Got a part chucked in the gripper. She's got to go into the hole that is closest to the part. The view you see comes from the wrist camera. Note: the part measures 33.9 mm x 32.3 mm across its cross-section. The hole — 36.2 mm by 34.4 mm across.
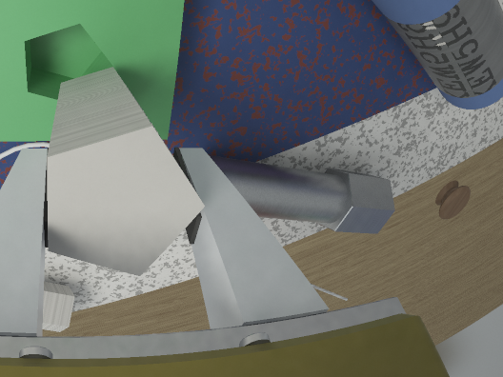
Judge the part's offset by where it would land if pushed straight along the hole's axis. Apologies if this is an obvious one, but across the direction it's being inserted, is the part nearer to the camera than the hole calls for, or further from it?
further

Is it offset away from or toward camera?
Away

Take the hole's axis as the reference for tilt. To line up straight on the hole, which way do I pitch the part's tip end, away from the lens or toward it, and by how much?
Toward the lens, 19°

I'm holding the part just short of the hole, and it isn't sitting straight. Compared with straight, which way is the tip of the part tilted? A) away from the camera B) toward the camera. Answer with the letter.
A

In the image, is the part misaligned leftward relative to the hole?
No

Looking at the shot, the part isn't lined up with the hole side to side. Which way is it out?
Right
